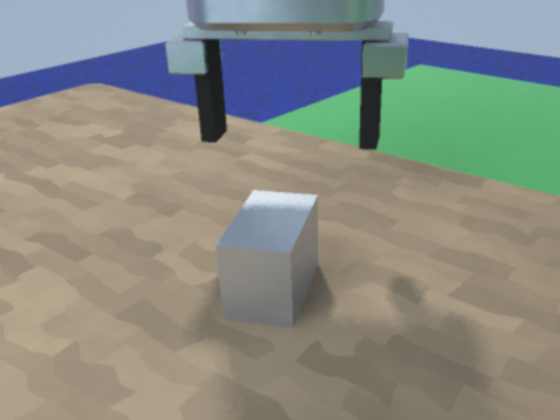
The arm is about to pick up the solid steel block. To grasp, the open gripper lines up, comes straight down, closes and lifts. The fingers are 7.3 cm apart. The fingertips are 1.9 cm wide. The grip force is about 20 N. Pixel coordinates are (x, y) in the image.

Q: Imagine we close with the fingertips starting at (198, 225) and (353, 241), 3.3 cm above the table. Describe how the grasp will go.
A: It's held firmly, and lifts cleanly.
